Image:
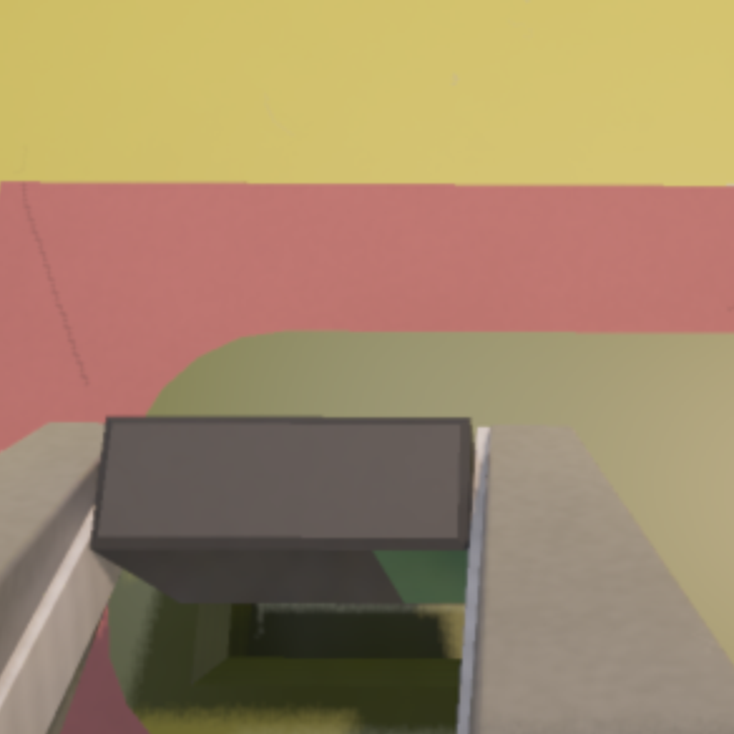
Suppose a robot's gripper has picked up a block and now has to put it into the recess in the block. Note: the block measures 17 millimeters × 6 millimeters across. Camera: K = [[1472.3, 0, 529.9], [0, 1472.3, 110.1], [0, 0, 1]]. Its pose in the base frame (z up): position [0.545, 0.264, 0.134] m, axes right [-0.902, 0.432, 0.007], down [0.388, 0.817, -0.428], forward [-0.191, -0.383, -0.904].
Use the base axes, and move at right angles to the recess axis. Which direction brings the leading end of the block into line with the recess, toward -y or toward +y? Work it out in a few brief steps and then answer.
Move to the right ≈ 1.3 mm, along [-0.90, 0.43, 0.00]
Move toward the bottom of the picture ≈ 1.5 mm, along [0.43, 0.90, 0.00]
y: 1.3 × 0.43 + 1.5 × 0.9 = 1.9 mm
So: +y
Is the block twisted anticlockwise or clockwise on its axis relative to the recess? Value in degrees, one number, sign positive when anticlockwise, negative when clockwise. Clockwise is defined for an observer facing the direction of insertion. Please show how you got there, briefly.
Across its leading end, its midline runs from [196, 549] to [473, 551]
Matched to the recess, that would run from [196, 549] to [473, 551]
So it's rolled about 0°
So: 0
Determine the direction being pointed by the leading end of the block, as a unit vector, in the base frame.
[-0.01, 0.00, -1.00]
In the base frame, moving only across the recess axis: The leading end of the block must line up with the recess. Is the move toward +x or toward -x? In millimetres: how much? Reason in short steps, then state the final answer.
Move to the right ≈ 1.3 mm, along [-0.90, 0.43, 0.00]
Move toward the bottom of the picture ≈ 1.5 mm, along [0.43, 0.90, 0.00]
x: 1.3 × -0.9 + 1.5 × 0.43 = -0.5 mm
So: -x, 0.5 mm
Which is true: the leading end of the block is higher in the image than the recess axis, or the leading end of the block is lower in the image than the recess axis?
higher
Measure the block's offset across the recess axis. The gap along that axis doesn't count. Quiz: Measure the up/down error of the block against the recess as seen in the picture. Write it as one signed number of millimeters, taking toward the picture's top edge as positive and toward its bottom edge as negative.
+1.5 mm
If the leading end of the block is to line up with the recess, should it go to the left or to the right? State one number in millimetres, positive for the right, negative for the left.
1.3
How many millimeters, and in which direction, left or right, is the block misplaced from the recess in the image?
1.3 mm, left
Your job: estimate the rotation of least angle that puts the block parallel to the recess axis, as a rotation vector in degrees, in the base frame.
[0, 0, 0]
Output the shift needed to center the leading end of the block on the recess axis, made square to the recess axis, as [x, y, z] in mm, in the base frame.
[-0.5, 1.9, 0.0]
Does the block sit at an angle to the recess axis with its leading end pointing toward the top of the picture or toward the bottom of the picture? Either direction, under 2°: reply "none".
none
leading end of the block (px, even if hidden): [335, 550]
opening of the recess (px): [369, 597]
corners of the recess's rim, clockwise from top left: [232, 539], [512, 541], [511, 656], [221, 655]
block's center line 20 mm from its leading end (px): [283, 481]
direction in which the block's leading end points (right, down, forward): [0.00, 0.43, 0.90]
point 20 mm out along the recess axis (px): [333, 546]
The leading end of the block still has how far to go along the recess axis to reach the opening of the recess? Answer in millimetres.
Hard to tell when looking along the axis: probably 5 to 16 mm. A side view would settle it.
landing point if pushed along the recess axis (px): [350, 572]
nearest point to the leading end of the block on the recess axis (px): [355, 577]
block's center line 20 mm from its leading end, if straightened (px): [285, 481]
